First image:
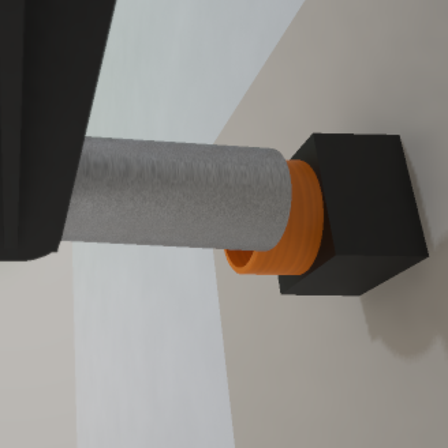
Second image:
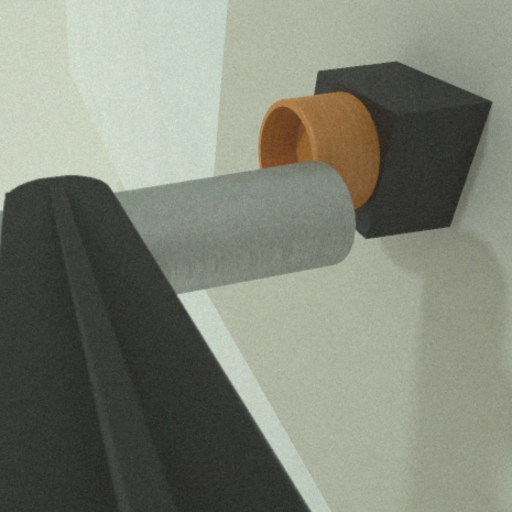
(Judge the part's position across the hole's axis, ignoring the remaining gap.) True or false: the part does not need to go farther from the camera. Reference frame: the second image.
False

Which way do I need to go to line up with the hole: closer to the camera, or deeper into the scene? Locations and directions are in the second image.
Deeper into the scene.

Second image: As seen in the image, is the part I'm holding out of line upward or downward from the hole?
downward

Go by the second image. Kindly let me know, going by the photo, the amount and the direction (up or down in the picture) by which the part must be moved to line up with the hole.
Up, 15.0 mm

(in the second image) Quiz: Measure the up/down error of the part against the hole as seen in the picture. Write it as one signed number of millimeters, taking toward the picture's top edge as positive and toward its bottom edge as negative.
-15.0 mm

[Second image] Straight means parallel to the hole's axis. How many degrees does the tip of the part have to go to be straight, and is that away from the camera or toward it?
4°, toward the camera
